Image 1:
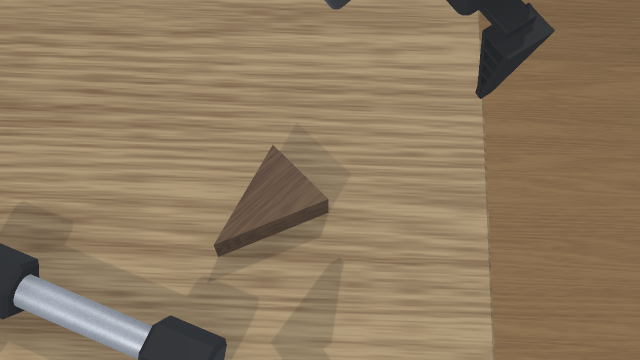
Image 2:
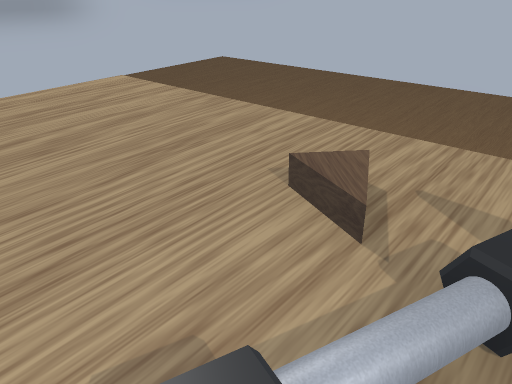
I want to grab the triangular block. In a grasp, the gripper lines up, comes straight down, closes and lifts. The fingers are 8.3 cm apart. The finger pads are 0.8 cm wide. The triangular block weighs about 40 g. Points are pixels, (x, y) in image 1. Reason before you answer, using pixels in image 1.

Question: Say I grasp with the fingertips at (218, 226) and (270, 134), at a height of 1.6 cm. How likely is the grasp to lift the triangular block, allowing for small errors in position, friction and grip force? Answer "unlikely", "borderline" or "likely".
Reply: Way in: clear.
Between the pads: nothing. They close 0.3 cm to the side of it.
Answer: unlikely
